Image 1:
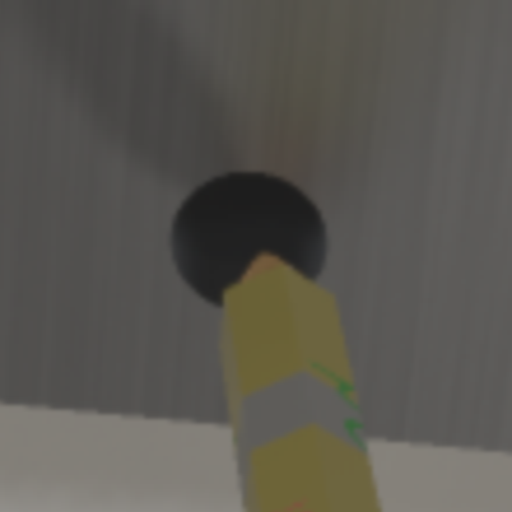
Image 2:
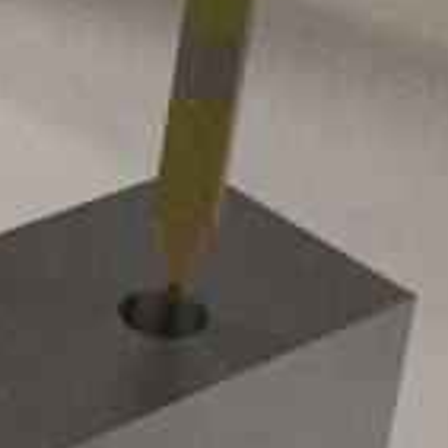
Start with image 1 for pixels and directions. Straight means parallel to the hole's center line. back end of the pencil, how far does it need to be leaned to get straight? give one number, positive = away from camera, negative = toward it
+3°
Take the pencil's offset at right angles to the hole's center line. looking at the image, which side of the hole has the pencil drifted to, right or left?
right
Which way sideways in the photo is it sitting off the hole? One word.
right
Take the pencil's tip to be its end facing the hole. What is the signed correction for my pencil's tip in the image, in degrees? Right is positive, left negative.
6°
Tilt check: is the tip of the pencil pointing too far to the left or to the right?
left
